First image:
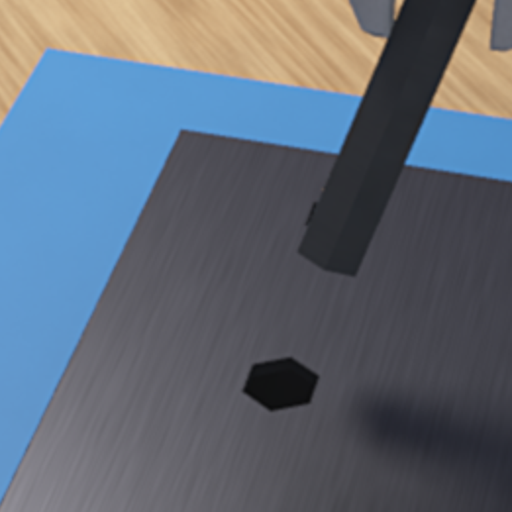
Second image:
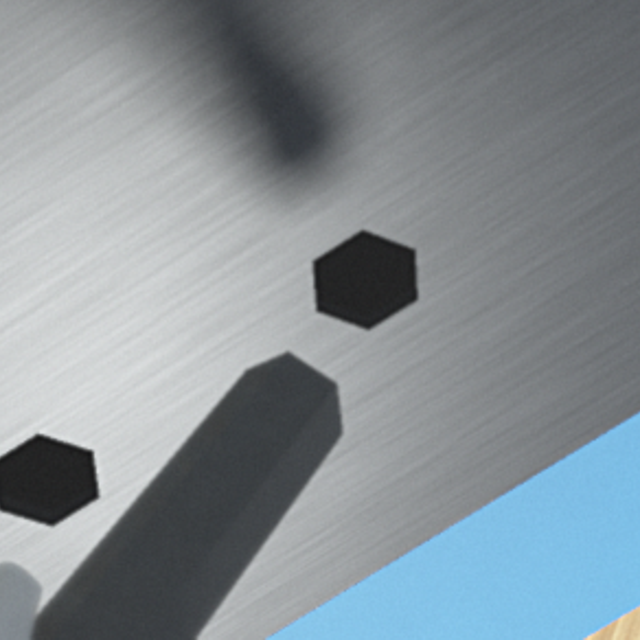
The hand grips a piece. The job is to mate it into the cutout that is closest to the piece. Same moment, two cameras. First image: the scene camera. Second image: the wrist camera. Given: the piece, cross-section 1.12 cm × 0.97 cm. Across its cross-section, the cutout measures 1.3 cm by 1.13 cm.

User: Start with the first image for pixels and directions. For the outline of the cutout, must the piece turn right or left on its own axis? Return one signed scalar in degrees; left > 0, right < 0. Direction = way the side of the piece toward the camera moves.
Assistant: 3
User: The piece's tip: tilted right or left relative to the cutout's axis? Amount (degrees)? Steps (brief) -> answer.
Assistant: Tip at (328, 259)
30 mm back along its center line: (404, 81)
If it were straight, that would be at (331, 99)
The difference has a component of 75.4 px right
At about 6.91 px/mm, that's 75.4 / 6.91 = 10.9 mm
Its rear end leans asin(10.9 / 30) = 21° that way, so its tip points left
Answer: 21 degrees left
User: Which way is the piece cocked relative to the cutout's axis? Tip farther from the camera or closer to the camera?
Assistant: Closer
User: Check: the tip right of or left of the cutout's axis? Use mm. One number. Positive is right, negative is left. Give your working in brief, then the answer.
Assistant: Tip at (328, 259), cutout at (280, 383)
Gap along the axis ≈ 21.6 mm
Pushed straight in, it lands at (325, 360)
Its miss has a component of 44.7 px right
Scale that way ≈ 6.23 px/mm
Offset = 44.7 / 6.23 = 7.2 mm
Answer: 7.2
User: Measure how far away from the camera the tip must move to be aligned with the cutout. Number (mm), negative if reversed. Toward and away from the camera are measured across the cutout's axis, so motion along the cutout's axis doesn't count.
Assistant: -5.5
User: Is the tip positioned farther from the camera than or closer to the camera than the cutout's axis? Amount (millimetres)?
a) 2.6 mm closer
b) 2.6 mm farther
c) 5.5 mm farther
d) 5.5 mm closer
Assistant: c
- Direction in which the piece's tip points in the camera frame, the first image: [-0.38, 0.85, 0.38]
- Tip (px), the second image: (294, 401)
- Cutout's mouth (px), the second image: (365, 280)
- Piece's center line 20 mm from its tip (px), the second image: (192, 532)
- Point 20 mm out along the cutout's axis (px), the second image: (386, 392)
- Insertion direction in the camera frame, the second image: [-0.15, -0.39, 0.91]
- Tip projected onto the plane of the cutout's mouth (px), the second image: (281, 278)
